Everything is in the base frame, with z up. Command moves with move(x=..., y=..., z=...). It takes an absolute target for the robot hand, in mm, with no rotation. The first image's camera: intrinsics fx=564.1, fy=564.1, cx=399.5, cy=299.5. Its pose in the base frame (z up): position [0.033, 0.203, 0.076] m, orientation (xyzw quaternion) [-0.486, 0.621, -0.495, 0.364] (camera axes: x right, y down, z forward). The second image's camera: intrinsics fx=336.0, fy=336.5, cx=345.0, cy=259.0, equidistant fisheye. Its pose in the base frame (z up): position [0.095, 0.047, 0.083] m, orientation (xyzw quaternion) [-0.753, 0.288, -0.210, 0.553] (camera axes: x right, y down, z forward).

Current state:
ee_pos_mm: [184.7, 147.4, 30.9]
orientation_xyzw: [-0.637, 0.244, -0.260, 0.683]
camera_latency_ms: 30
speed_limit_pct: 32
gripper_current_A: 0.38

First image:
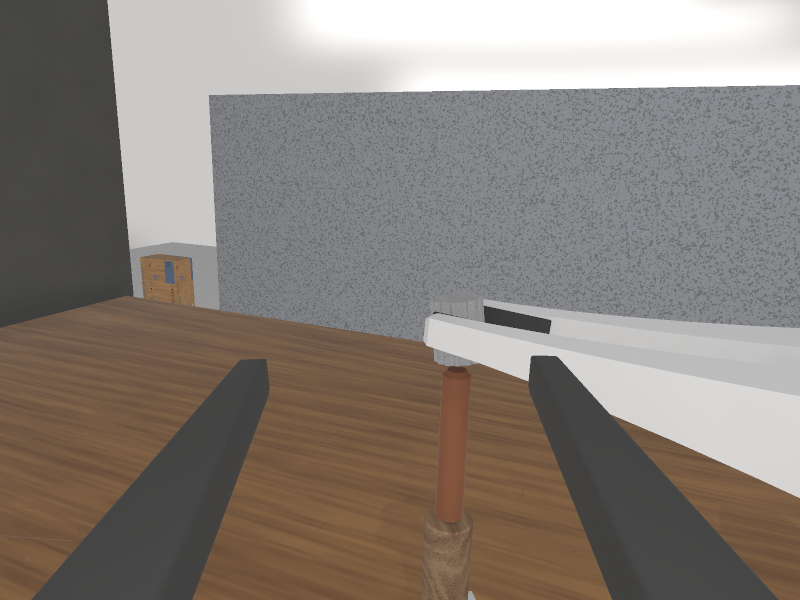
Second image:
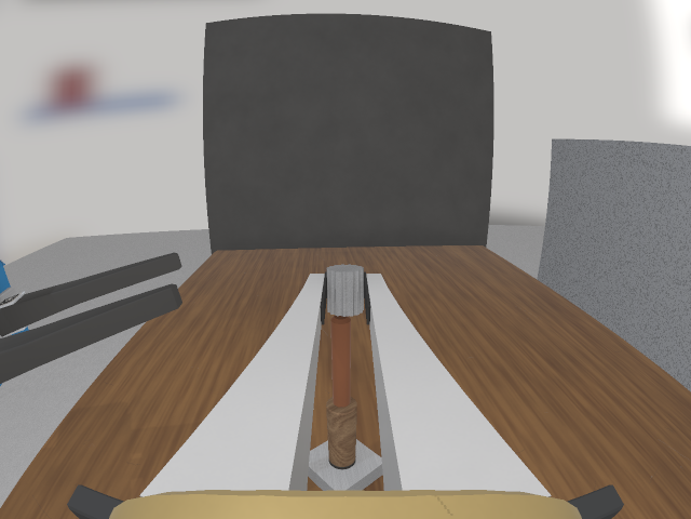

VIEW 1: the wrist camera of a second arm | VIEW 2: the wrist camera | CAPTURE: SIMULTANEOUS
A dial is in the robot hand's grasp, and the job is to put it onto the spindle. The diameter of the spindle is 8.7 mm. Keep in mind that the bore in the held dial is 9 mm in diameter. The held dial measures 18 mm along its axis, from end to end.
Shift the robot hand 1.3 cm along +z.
move(x=184.7, y=147.4, z=43.9)
